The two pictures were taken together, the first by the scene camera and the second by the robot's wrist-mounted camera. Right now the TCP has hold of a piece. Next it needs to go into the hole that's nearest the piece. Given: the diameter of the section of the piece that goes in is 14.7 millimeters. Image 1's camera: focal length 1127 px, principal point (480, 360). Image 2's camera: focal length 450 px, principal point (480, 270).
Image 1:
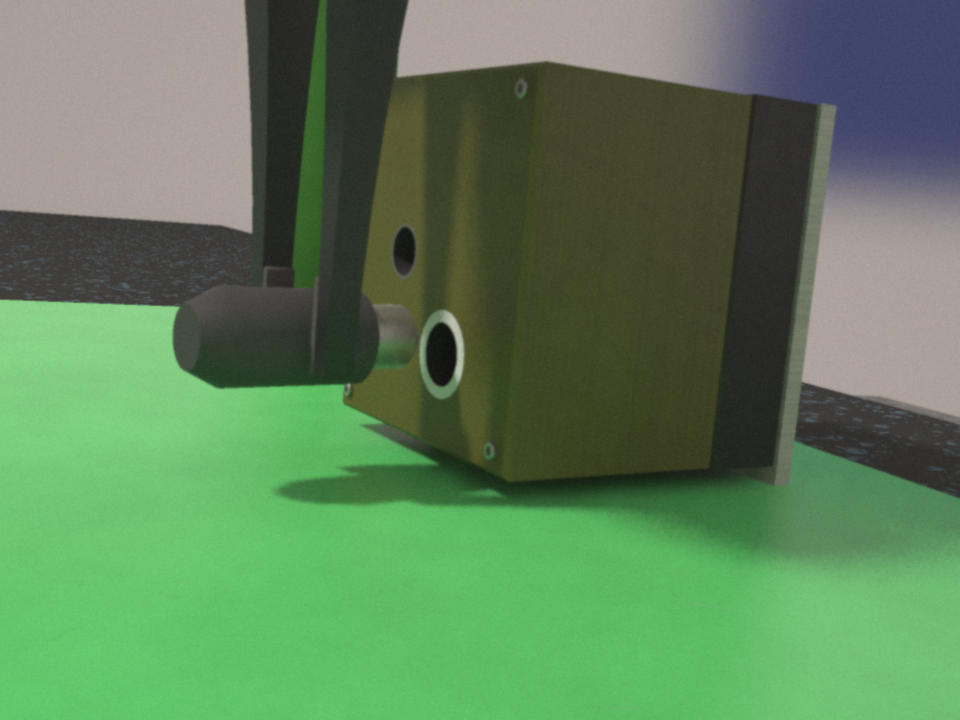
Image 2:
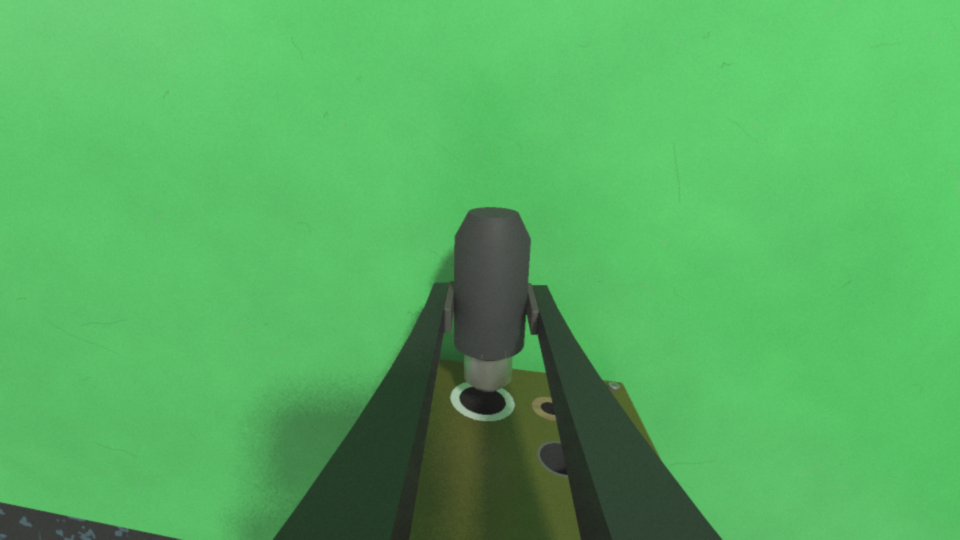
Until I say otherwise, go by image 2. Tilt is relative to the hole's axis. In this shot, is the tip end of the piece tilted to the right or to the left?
It's tilted to the right.

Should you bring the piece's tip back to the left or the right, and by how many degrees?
The left, 6°

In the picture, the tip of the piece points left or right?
right

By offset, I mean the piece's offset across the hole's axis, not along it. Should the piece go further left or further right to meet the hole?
left

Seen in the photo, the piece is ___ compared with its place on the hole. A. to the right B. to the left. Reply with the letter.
A

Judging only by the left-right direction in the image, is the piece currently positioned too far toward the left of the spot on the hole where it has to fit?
No

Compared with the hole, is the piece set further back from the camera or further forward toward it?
Further forward
